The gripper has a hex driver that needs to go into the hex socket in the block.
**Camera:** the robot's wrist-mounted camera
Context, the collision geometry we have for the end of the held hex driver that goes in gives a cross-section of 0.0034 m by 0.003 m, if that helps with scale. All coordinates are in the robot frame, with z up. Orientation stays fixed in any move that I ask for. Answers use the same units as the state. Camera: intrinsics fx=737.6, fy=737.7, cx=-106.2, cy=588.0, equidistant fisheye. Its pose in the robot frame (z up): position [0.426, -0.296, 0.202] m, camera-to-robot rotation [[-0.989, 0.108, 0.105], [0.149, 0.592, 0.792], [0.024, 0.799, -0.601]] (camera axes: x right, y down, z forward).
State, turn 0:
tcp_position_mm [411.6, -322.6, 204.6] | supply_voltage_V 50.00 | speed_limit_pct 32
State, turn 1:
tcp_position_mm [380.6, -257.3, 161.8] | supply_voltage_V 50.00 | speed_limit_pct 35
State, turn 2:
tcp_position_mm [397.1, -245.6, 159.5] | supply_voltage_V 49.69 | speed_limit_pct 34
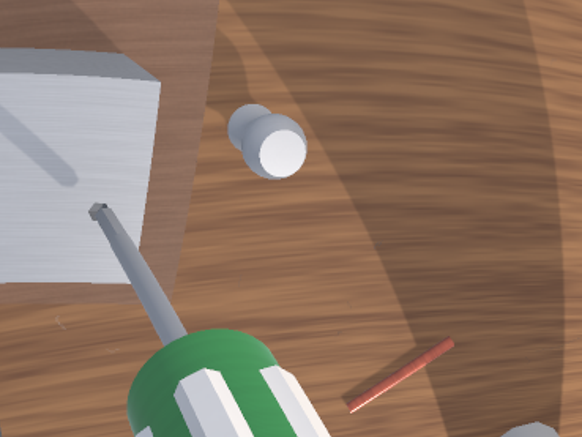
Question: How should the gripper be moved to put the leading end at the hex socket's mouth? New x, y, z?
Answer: [397.2, -244.7, 156.2]
